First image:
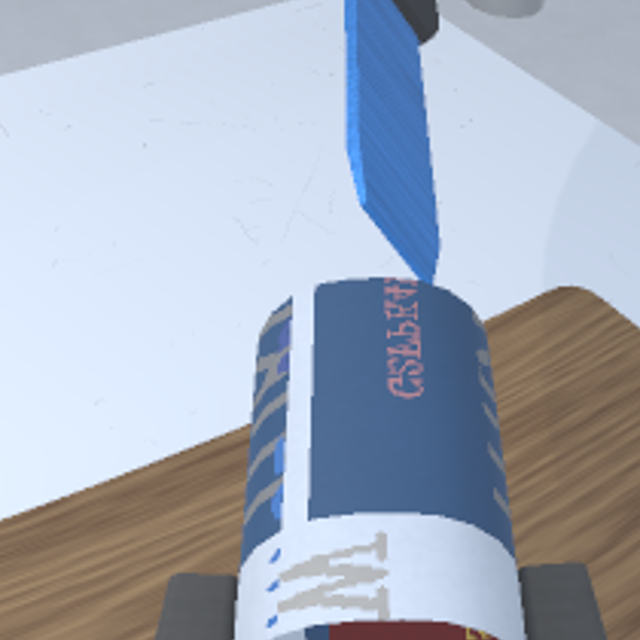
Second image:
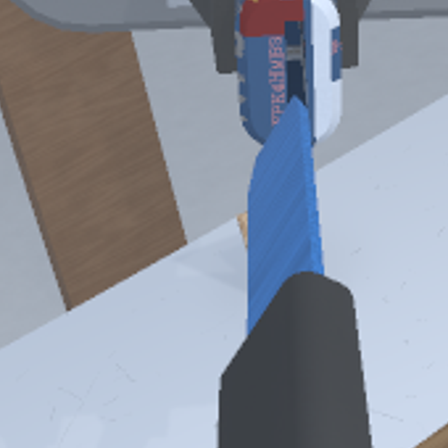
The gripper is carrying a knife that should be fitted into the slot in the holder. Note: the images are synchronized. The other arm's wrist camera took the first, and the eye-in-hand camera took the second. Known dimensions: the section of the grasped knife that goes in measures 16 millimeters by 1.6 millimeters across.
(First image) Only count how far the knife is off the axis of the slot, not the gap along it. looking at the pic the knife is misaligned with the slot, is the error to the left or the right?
to the right
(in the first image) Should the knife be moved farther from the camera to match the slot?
No
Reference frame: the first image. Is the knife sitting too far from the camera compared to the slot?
Yes
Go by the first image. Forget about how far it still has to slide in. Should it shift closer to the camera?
Yes
